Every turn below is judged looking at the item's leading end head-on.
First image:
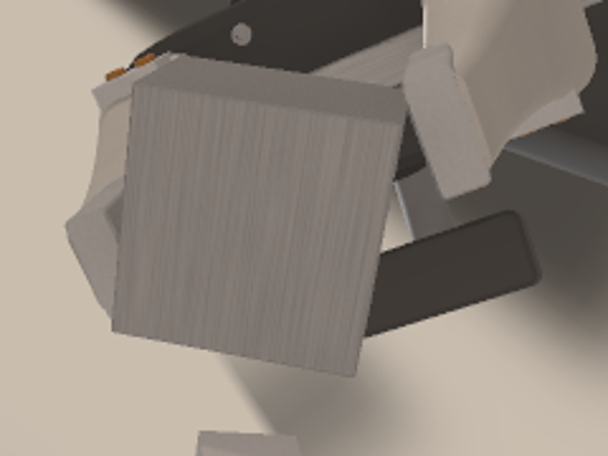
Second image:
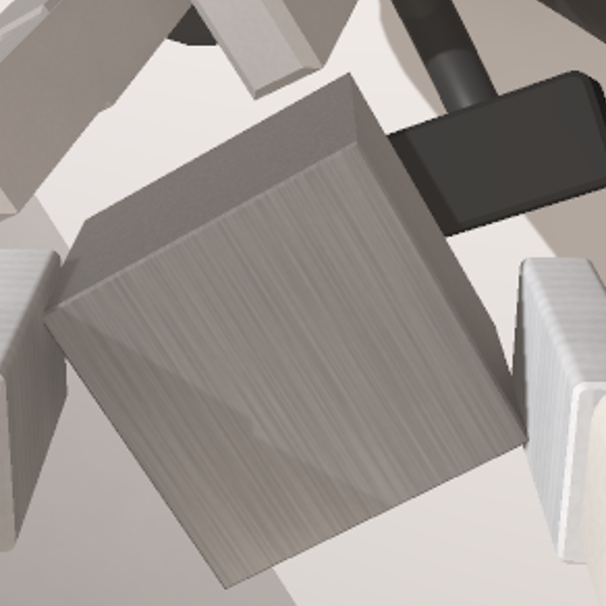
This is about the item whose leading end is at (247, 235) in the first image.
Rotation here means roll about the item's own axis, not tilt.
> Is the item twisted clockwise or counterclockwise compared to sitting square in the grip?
clockwise
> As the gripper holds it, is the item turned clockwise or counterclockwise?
clockwise
